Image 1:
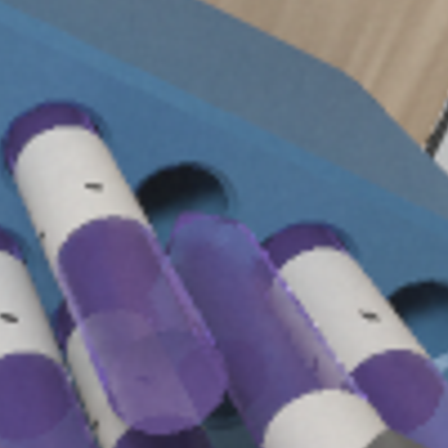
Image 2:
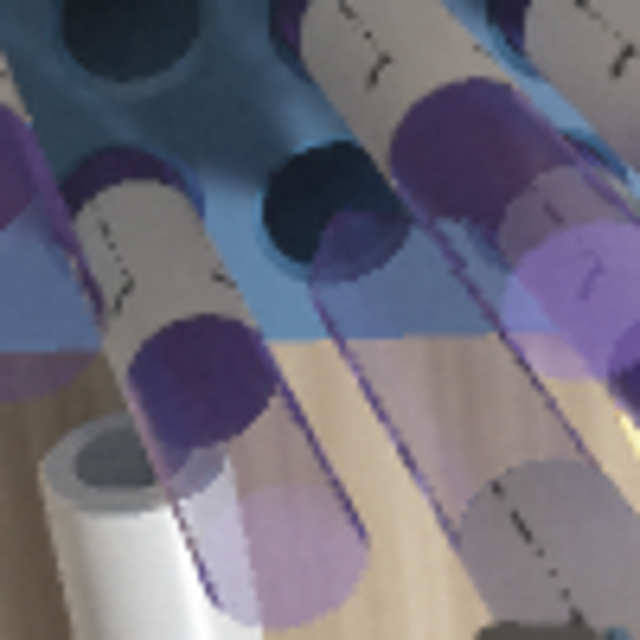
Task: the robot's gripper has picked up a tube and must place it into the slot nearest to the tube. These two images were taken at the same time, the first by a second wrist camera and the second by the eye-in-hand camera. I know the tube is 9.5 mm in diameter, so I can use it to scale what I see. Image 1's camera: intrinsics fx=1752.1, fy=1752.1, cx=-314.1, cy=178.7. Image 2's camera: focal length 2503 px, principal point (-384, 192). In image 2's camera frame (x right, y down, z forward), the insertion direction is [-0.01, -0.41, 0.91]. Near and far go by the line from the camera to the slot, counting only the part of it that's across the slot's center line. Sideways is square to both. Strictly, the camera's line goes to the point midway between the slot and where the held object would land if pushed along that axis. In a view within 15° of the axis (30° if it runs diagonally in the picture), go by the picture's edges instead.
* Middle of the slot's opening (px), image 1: (181, 214)
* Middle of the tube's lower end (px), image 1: (187, 222)
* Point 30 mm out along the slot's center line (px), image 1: (270, 360)
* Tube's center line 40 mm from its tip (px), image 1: (318, 435)
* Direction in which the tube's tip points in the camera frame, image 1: [-0.01, -0.41, 0.91]
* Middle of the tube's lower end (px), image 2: (344, 224)
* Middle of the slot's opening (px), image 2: (335, 210)
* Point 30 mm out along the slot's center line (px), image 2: (470, 415)
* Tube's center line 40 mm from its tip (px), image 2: (536, 523)
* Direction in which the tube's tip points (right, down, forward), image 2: [-0.01, -0.41, 0.91]
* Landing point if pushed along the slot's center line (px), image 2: (335, 211)
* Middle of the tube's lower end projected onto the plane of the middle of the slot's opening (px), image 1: (181, 213)
